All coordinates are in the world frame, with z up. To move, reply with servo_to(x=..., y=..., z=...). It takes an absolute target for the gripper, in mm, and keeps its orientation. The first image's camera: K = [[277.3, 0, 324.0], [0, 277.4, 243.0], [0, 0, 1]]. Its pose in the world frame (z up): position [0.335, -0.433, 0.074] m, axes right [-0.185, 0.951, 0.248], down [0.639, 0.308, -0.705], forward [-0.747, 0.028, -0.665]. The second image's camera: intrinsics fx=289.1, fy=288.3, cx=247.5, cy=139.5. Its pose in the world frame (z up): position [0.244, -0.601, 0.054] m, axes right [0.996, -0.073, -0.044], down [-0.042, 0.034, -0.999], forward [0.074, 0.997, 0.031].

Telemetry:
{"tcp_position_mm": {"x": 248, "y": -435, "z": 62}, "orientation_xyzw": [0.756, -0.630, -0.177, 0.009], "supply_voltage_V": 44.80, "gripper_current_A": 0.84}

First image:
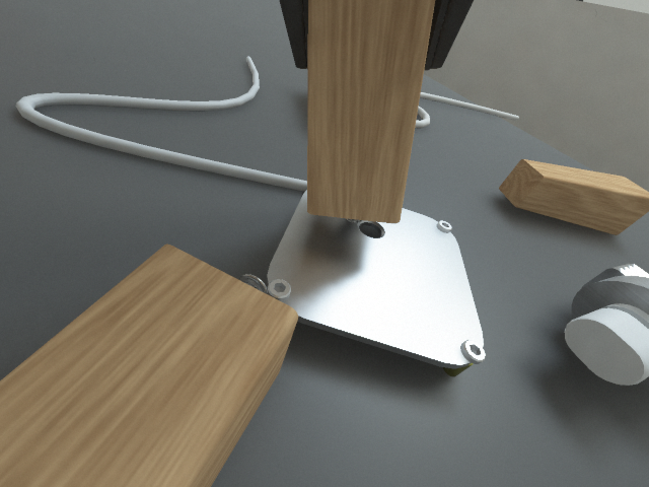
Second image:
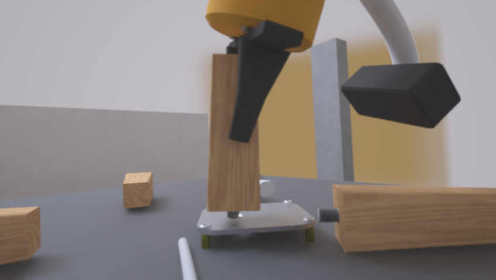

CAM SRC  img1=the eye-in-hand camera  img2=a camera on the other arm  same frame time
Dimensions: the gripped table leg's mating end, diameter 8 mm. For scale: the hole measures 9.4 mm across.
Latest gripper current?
0.84 A
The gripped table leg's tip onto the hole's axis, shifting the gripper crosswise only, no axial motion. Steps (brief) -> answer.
Now at {"x": 248, "y": -435, "z": 62}
Move by {"x": 1, "y": 8, "z": 0}
x: 248 + 1 = 249
y: -435 + 8 = -427
z: 62 + 0 = 62
Final answer: servo_to(x=249, y=-427, z=62)
